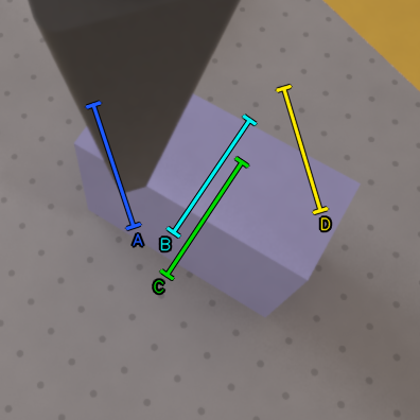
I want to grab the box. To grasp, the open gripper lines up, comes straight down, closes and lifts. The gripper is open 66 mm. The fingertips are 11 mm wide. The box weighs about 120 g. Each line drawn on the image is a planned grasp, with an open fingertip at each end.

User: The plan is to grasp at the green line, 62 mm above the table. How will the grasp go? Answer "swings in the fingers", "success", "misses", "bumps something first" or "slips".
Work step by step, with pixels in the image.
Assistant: Open fingertips: (167, 274) and (241, 162)
Way in: a finger hits the box at (241, 132).
Answer: bumps something first
